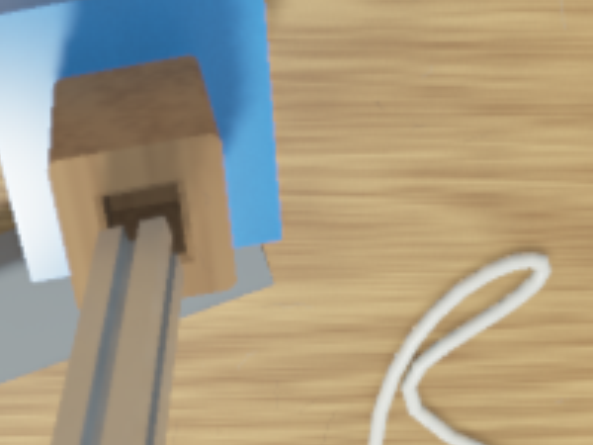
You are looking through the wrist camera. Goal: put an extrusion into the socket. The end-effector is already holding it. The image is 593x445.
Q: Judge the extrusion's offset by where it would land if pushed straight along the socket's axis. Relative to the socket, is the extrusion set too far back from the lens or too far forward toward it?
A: Too far back from the lens, 1.2 mm.

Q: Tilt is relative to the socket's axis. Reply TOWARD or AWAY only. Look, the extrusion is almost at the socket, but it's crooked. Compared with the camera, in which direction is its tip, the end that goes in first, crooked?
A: TOWARD

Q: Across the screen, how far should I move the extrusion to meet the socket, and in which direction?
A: 0.9 mm to the right

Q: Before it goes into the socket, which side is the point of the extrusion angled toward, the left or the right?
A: It's angled toward the right.

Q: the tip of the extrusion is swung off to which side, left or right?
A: right

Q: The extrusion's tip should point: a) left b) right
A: a

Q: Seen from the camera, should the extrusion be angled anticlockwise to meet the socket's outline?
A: No

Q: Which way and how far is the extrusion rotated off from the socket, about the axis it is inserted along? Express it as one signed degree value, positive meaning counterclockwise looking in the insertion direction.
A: +9°

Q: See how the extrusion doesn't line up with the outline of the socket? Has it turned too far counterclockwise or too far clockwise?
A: counterclockwise
